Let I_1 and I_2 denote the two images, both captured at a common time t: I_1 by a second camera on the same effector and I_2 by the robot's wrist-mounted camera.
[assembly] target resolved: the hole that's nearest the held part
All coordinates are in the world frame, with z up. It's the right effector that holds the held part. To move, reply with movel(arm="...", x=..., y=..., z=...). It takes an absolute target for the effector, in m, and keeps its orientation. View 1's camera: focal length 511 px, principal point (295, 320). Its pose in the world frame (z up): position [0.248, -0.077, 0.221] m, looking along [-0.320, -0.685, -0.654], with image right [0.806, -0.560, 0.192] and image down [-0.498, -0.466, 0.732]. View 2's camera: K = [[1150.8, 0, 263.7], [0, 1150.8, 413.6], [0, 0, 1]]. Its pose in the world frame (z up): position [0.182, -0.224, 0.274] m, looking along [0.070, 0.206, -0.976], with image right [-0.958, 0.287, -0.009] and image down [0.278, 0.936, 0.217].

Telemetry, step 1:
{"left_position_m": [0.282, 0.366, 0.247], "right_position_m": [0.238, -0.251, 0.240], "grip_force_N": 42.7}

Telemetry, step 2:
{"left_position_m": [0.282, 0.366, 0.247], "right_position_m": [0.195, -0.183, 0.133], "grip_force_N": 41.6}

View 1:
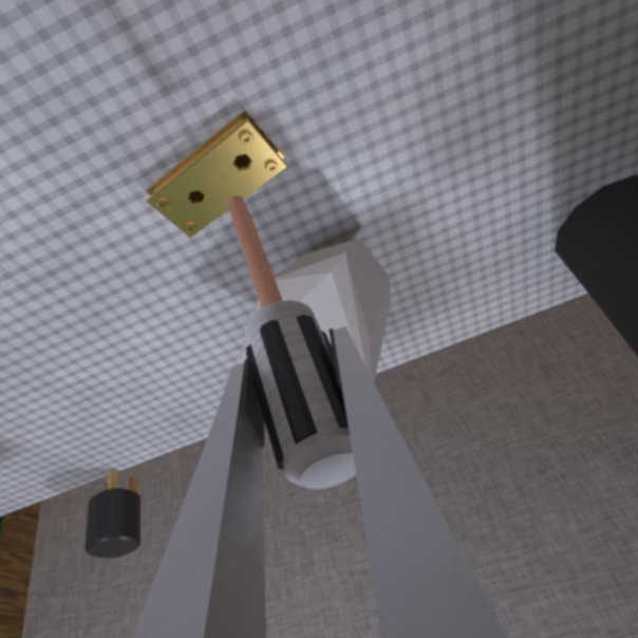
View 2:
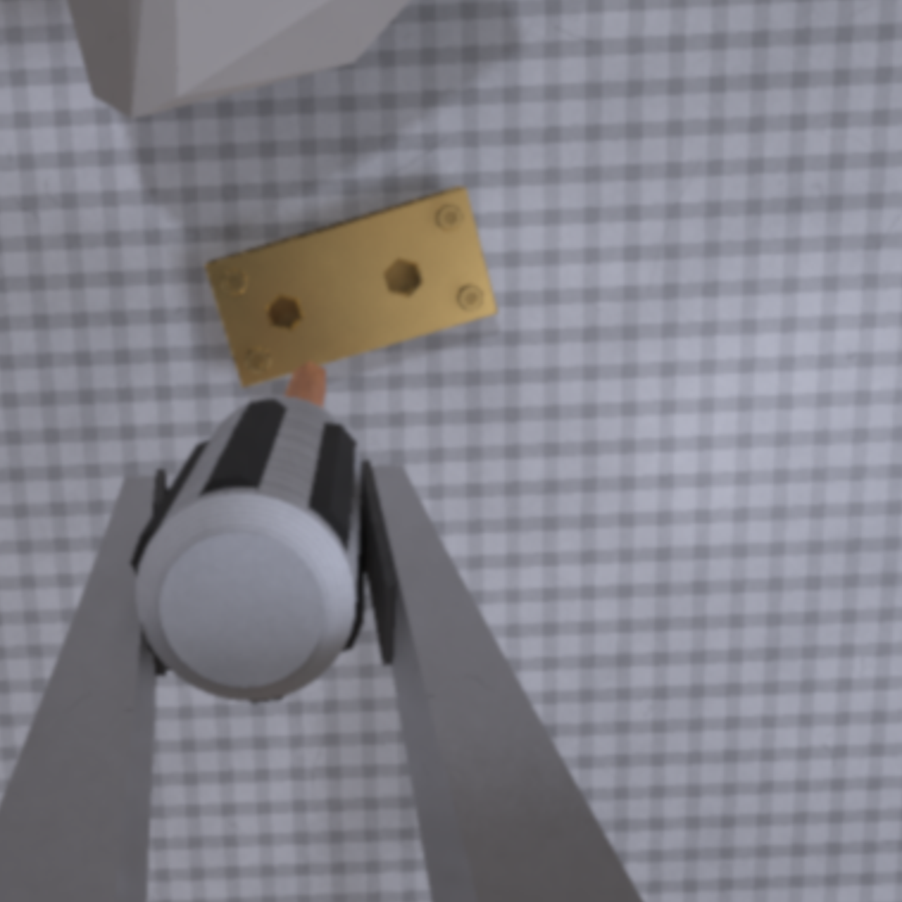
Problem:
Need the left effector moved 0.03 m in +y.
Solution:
movel(arm="left", x=0.282, y=0.396, z=0.247)
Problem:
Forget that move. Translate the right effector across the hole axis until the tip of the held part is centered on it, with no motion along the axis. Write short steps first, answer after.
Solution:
Now at [0.195, -0.183, 0.133]
Move by [0.002, -0.009, 0.000]
x: 0.195 + 0.002 = 0.197
y: -0.183 - 0.009 = -0.192
z: 0.133 + 0.000 = 0.133
=> movel(arm="right", x=0.197, y=-0.192, z=0.133)
